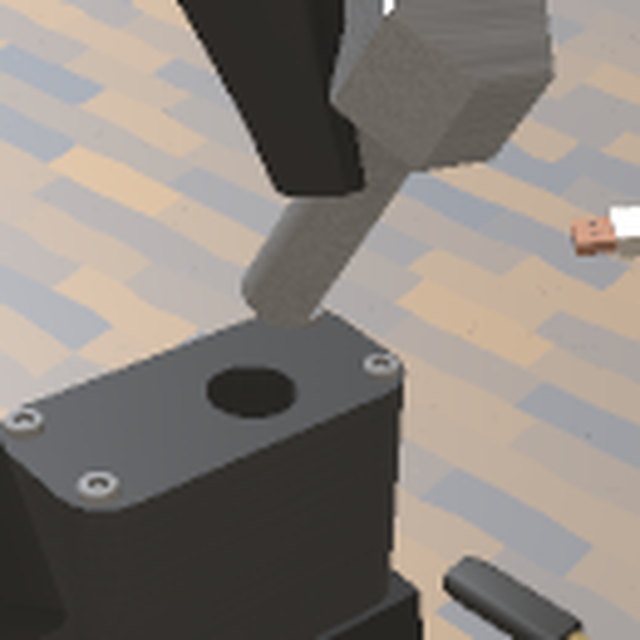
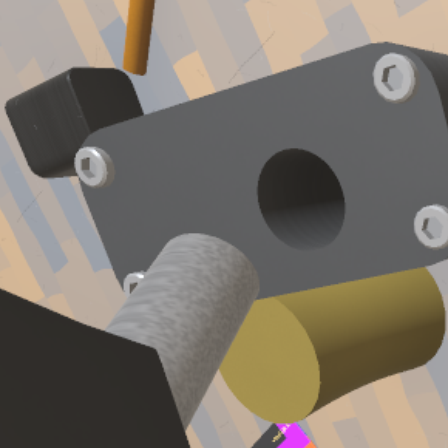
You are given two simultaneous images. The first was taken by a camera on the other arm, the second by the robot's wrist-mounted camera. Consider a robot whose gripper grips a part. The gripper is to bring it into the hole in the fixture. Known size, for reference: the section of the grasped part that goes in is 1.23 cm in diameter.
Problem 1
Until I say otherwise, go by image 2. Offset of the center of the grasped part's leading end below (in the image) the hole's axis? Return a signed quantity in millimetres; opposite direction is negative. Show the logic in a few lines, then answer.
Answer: Leading end at (211, 273), hole at (300, 200)
Gap along the axis ≈ 22.8 mm
Pushed straight in, it lands at (312, 247)
Its miss has a component of 48.2 px toward the bottom of the picture
Scale that way ≈ 6.58 px/mm
Offset = 48.2 / 6.58 = 7.3 mm
Final answer: 7.3

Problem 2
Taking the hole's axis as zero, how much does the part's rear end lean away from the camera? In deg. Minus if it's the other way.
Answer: -8

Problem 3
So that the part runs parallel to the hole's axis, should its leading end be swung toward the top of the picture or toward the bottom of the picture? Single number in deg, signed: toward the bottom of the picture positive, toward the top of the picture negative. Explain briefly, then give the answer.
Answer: Leading end at (211, 273)
10 mm back along its center line: (181, 321)
If it were straight, that would be at (152, 288)
The difference has a component of 39.4 px toward the bottom of the picture
At about 8.49 px/mm, that's 39.4 / 8.49 = 4.6 mm
Its rear end leans asin(4.6 / 10) = 27° that way, so its leading end points toward the top of the picture
Final answer: 27
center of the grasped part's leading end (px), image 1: (277, 296)
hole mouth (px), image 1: (252, 391)
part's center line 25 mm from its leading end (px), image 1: (342, 197)
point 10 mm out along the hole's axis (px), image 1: (252, 342)
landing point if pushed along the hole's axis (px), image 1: (276, 413)

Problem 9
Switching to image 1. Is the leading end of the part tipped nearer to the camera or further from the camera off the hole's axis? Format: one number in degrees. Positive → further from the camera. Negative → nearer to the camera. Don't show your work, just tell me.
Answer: 19

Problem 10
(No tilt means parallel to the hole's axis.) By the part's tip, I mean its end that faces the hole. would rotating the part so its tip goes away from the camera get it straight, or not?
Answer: no

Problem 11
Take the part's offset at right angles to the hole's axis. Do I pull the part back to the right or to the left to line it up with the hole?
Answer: left

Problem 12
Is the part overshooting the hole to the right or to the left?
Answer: right
